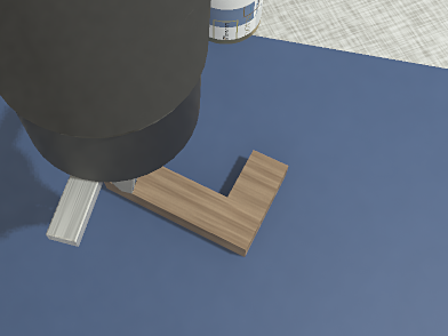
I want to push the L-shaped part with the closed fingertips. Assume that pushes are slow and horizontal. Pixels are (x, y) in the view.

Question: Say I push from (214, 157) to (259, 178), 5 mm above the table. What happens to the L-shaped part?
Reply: It slides, and turns clockwise by about 15° (seen from above).
